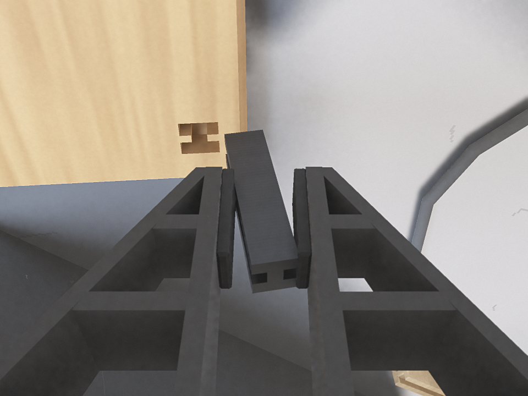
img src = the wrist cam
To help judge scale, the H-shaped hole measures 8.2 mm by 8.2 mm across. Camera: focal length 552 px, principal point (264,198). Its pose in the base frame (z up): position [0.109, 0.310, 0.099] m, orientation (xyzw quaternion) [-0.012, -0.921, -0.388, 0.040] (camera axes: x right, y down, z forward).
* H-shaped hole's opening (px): (199,138)
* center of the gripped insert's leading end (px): (244,146)
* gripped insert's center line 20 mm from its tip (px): (262,221)
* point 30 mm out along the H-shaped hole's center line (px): (199,249)
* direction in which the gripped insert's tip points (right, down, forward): [-0.18, -0.70, 0.69]
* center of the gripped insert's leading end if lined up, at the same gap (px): (199,165)
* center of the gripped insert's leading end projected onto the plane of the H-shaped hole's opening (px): (241,119)
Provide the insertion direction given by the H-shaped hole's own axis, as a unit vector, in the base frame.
[0.00, 0.00, -1.00]
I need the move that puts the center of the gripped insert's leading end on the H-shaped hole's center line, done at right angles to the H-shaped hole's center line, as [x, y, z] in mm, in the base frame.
[9.0, 4.4, 0.0]
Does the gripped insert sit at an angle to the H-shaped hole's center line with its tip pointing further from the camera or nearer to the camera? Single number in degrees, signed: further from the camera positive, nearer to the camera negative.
0
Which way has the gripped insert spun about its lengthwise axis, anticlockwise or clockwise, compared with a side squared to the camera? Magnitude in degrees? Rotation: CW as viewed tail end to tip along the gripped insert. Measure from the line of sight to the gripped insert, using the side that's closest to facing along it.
9 deg clockwise
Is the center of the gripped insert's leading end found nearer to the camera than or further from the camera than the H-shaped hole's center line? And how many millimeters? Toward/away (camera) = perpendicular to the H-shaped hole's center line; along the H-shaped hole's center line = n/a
5 mm nearer
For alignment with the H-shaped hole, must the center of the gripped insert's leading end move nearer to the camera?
no
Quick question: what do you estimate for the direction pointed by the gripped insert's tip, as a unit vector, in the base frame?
[0.10, 0.01, -1.00]
